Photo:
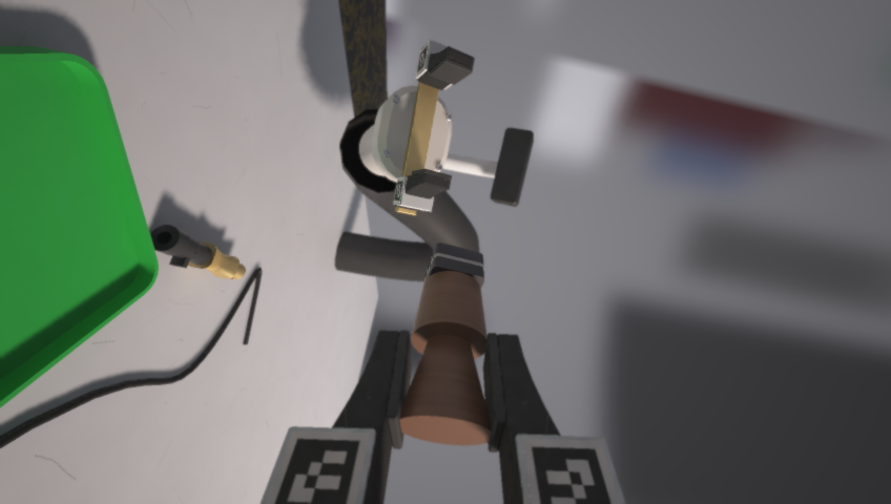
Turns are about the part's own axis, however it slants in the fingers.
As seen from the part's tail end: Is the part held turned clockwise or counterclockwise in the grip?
clockwise
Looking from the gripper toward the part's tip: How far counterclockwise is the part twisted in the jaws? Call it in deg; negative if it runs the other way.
-15
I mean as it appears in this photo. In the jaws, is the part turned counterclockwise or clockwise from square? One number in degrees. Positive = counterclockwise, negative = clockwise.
-15
